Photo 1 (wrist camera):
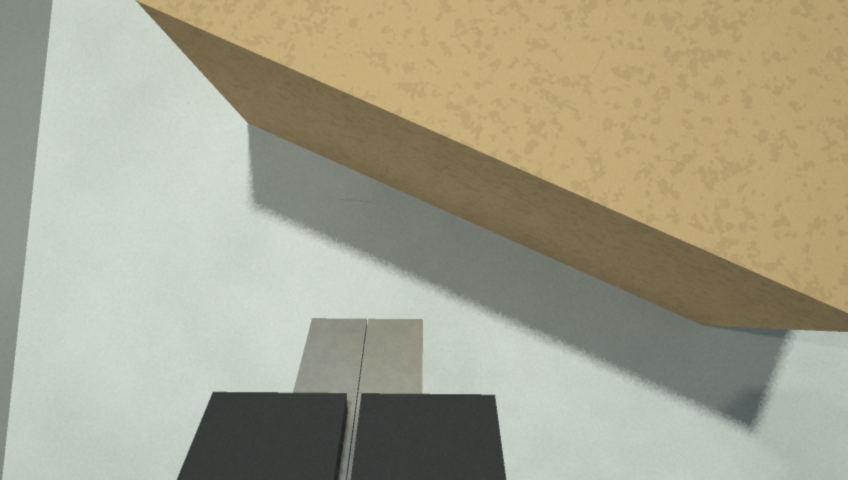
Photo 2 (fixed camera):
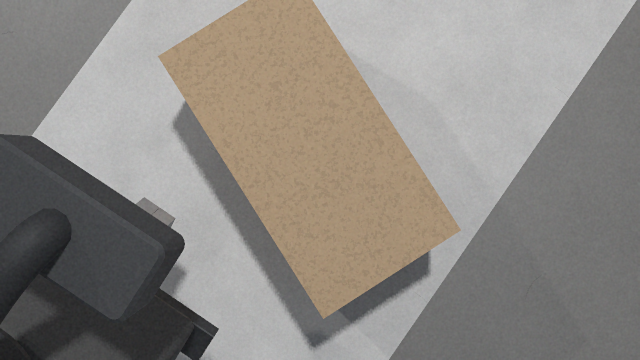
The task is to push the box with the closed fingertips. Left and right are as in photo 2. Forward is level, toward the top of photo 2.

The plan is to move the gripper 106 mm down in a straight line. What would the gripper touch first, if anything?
The table
